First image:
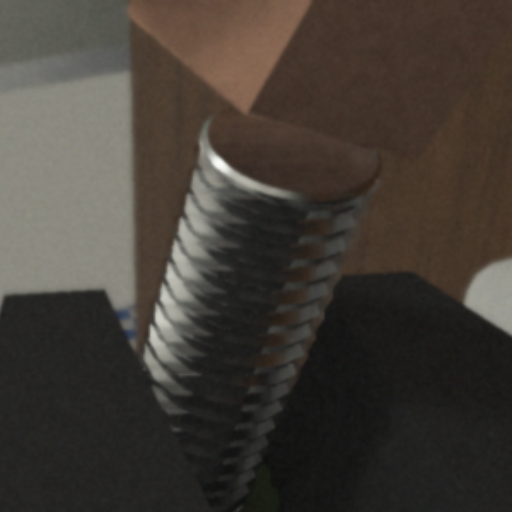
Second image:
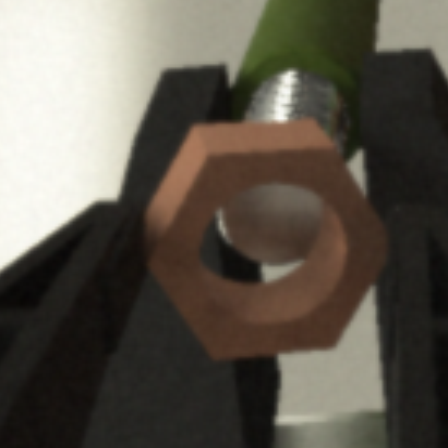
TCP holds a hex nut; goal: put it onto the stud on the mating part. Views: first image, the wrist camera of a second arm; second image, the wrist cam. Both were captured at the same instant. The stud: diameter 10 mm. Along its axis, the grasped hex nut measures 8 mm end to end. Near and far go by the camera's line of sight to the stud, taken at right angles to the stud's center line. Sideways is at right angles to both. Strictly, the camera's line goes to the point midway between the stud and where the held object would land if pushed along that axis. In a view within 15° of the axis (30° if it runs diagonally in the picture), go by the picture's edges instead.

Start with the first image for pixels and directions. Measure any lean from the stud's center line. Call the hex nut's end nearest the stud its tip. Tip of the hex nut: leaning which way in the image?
Left
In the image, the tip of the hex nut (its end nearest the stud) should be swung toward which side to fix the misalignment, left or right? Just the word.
right
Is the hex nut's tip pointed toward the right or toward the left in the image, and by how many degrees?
Toward the left, 12°
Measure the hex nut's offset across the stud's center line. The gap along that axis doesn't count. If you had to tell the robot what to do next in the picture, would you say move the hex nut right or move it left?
I'd say move it right.
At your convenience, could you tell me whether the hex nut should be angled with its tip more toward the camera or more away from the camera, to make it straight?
Away
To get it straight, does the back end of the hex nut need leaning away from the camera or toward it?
Toward the camera
